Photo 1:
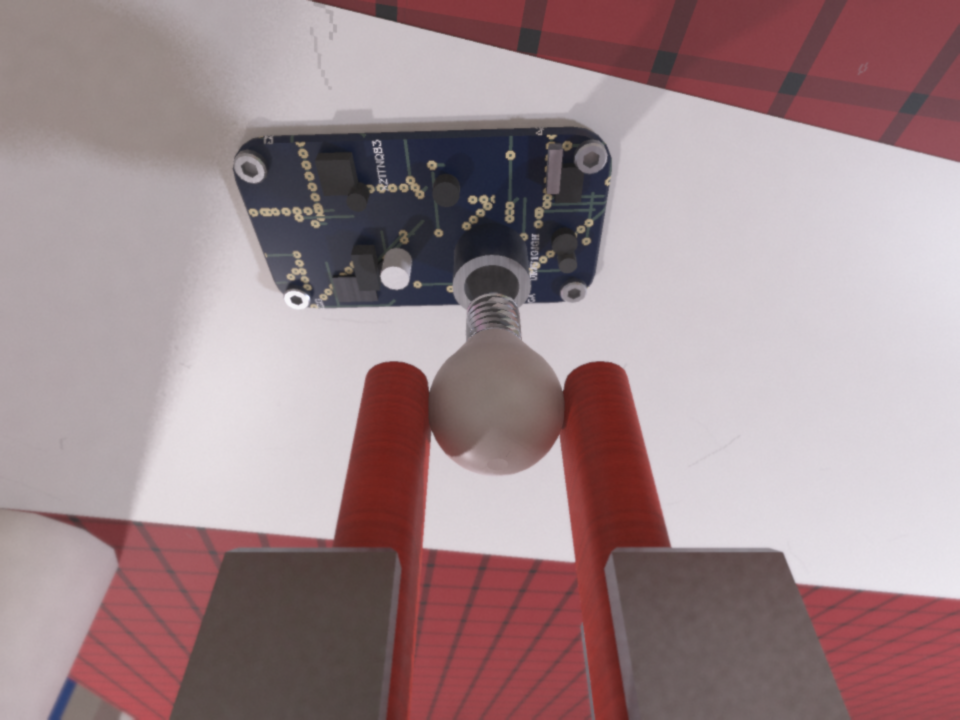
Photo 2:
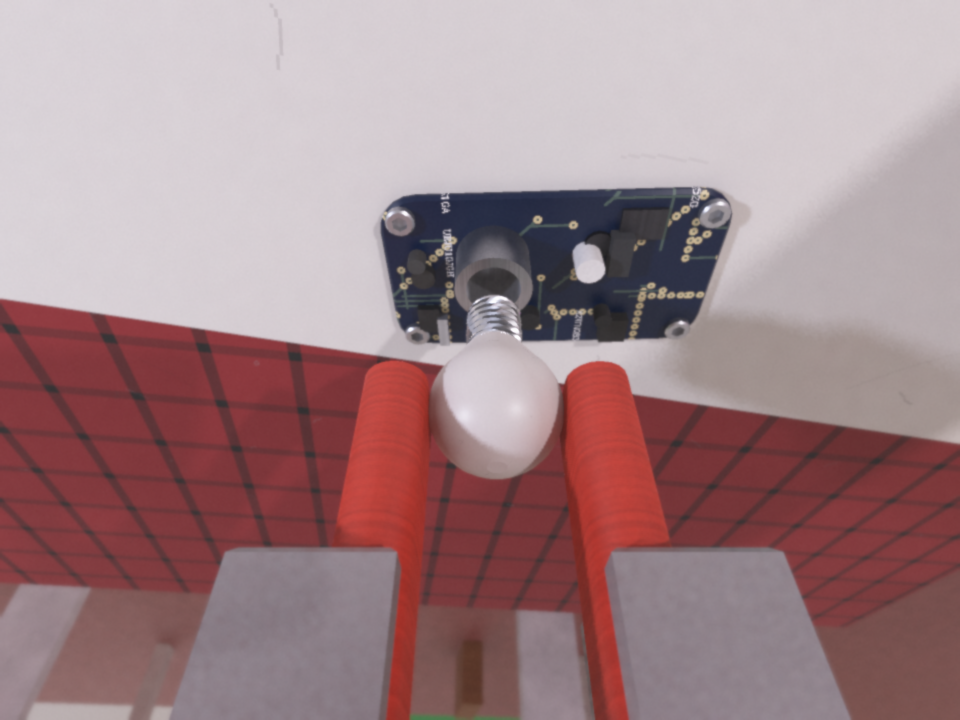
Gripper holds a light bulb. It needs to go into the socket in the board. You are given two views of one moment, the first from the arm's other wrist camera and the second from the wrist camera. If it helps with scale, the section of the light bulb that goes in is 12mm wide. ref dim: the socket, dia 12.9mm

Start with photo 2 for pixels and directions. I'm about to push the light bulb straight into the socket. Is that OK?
Yes. It's lined up and straight, so push it straight in.

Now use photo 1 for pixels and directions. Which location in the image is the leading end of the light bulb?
[492, 311]

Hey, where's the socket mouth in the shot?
[491, 287]

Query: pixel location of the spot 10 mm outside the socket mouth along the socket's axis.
[492, 316]

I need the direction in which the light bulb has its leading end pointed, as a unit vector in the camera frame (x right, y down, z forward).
[0.00, -0.72, 0.69]

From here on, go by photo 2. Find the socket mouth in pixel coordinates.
[493, 290]

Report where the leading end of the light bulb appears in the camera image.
[493, 314]

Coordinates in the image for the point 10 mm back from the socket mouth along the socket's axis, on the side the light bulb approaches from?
[494, 318]

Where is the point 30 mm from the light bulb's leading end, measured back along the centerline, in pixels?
[496, 422]

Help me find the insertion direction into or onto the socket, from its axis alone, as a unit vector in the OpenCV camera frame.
[0.00, -0.73, 0.69]

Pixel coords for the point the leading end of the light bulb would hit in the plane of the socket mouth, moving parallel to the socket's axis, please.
[493, 290]

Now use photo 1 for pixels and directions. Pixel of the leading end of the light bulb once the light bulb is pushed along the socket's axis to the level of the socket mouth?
[492, 287]
